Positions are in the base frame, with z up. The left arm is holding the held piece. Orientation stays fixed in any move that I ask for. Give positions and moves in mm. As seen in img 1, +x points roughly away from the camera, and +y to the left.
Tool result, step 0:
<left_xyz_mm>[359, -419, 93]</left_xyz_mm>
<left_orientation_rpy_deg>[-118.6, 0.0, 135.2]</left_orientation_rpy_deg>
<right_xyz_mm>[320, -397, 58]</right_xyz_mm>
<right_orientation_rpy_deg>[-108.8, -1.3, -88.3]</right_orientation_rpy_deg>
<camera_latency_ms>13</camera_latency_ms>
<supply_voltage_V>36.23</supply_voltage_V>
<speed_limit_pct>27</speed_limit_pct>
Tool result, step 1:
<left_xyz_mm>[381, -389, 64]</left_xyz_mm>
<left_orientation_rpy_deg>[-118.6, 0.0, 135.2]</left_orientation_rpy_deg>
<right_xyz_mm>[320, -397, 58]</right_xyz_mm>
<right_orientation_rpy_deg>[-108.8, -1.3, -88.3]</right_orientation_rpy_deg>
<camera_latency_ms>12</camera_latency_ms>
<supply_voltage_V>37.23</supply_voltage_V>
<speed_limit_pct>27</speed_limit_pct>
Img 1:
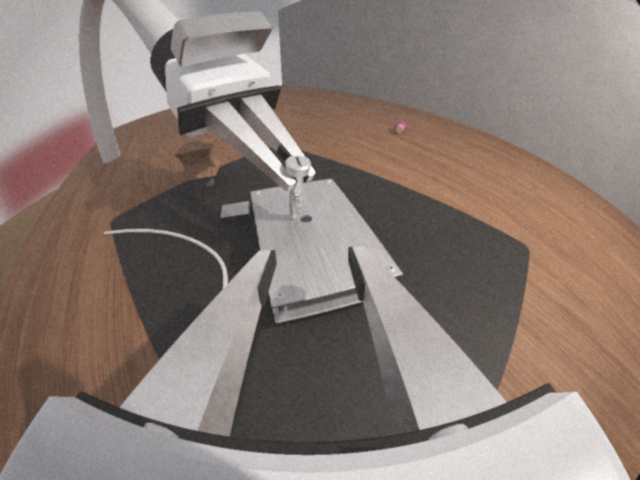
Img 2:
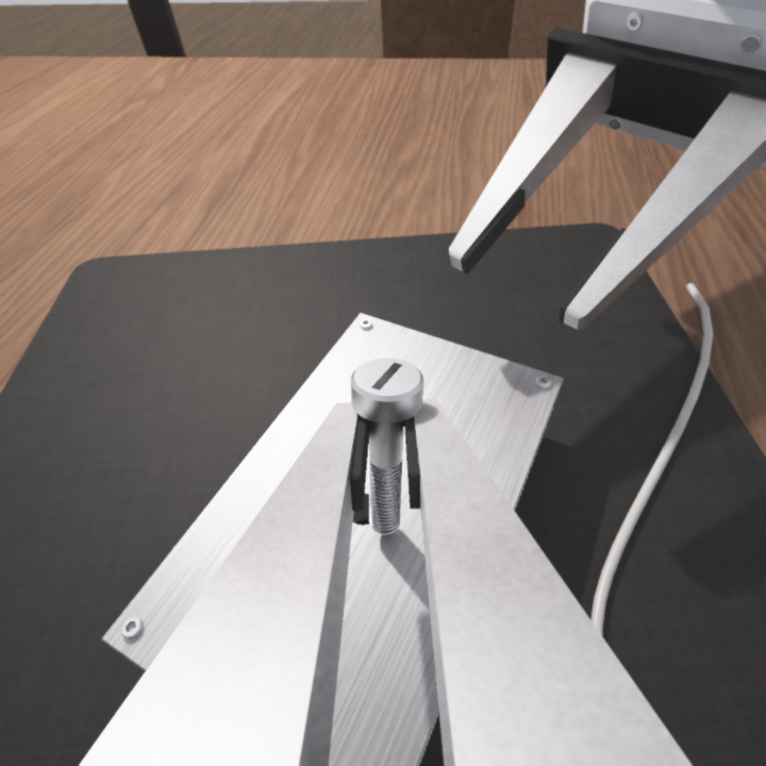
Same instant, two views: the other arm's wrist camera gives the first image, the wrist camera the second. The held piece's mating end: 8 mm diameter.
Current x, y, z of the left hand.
[381, -389, 64]
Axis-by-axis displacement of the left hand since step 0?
[22, 30, -29]
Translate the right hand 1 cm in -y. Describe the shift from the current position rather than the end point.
[0, -10, 0]
